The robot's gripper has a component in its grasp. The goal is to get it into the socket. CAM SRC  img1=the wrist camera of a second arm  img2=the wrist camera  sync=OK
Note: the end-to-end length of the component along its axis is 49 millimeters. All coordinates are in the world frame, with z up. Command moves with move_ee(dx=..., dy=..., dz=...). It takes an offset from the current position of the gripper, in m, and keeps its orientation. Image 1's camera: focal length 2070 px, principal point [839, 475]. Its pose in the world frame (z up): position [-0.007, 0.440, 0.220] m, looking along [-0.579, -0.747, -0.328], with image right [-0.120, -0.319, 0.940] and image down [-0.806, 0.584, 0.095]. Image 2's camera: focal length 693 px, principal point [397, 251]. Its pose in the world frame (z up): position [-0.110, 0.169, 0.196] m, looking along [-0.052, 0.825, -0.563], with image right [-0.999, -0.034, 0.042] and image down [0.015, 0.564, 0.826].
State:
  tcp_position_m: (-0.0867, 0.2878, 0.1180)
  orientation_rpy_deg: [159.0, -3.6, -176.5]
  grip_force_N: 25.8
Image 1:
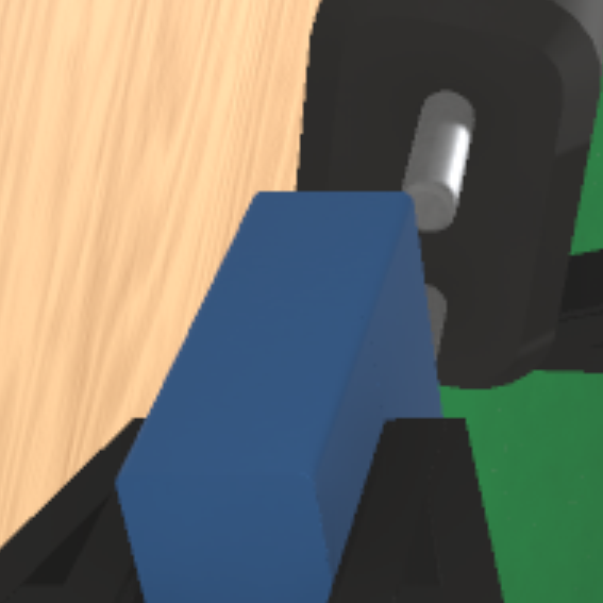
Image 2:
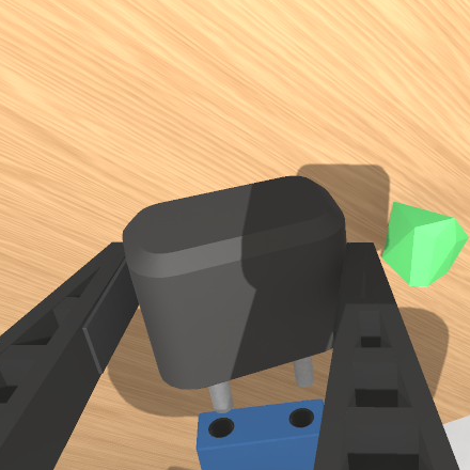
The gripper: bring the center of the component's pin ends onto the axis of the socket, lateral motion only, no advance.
move_ee(dx=0.0021, dy=0.0004, dz=-0.0013)
